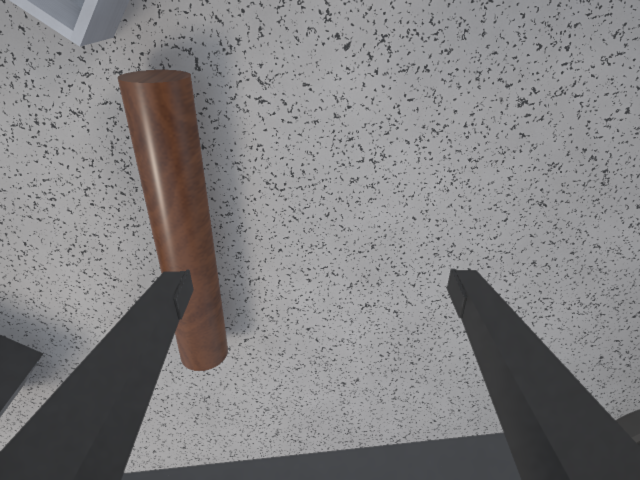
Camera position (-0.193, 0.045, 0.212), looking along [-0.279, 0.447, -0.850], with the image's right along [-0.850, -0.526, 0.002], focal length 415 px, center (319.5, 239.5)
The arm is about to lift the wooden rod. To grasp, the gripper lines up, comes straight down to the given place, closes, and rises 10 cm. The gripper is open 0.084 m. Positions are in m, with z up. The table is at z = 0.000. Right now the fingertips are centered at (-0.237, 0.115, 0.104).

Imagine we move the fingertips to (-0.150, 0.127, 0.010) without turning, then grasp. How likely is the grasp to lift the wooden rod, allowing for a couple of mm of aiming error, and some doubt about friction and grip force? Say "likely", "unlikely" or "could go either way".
likely

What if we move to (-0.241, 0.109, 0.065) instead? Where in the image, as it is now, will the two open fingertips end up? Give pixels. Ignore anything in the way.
(231, 215) and (440, 214)

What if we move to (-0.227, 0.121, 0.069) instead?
(183, 227) and (394, 226)

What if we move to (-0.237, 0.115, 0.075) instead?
(211, 234) and (428, 233)

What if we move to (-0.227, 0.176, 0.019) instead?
(172, 255) and (322, 254)

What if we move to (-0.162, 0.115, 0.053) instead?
(40, 115) and (261, 114)

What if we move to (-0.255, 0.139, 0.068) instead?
(229, 285) and (420, 284)

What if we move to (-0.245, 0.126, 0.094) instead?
(206, 293) and (436, 292)

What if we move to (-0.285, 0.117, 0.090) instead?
(314, 314) and (529, 313)
